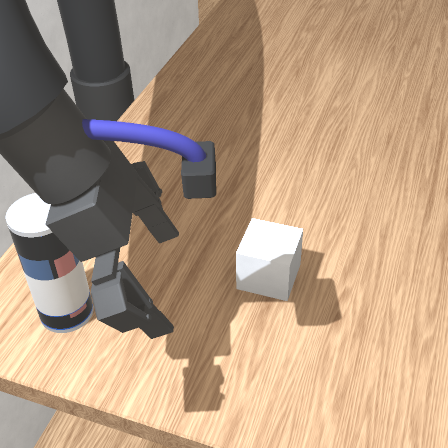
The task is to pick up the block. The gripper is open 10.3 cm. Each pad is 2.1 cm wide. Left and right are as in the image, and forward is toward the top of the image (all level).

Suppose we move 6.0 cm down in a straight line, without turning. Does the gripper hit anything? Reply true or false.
false
